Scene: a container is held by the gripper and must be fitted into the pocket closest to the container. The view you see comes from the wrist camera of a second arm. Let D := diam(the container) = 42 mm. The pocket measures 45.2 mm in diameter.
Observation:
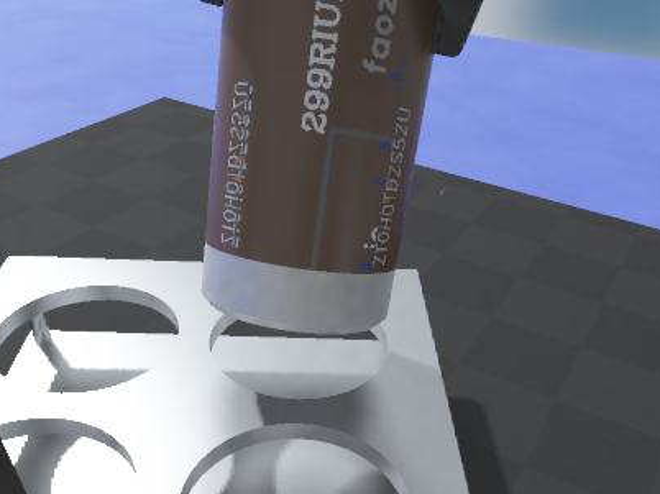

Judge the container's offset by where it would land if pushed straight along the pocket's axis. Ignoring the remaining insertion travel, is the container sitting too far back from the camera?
No.

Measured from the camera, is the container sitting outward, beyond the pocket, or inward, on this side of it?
Inward

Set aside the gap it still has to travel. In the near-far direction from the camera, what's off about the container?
It's too near the camera.

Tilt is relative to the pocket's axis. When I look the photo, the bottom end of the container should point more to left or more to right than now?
right

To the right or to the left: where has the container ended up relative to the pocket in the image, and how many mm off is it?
To the left, 1.4 mm

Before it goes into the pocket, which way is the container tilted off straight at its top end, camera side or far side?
Far side

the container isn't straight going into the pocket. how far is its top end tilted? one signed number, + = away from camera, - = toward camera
+21°
